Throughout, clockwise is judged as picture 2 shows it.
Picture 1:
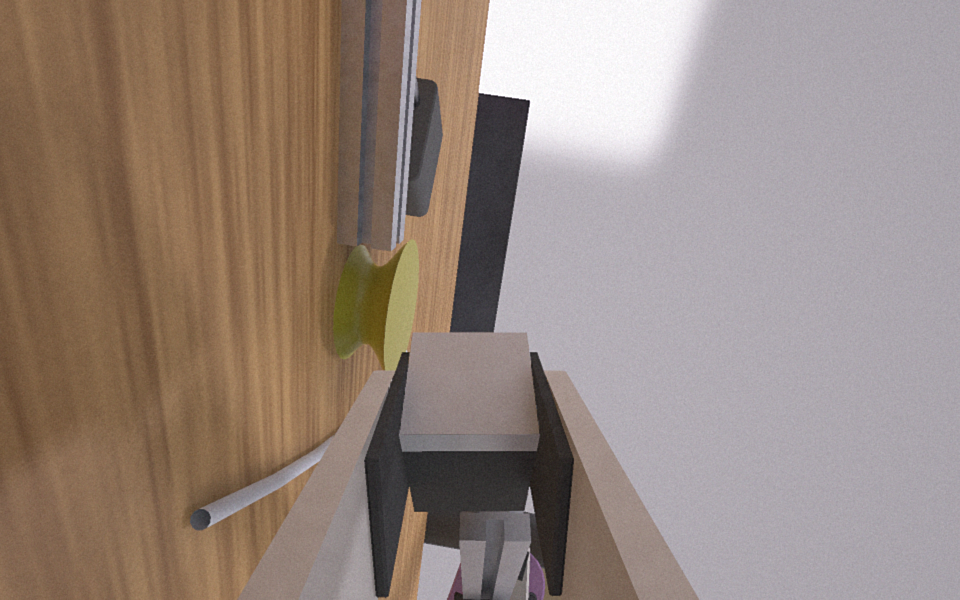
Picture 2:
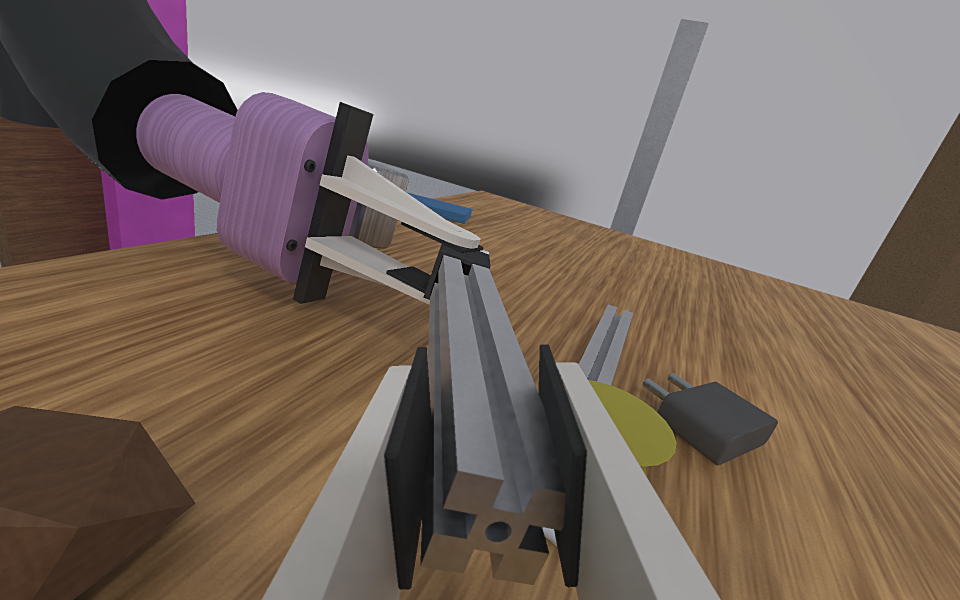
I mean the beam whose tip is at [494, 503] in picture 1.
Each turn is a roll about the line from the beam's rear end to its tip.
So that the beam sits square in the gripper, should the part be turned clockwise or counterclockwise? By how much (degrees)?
counterclockwise, 20 degrees

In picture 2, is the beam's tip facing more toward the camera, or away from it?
away

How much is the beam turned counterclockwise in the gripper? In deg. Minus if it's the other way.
-20
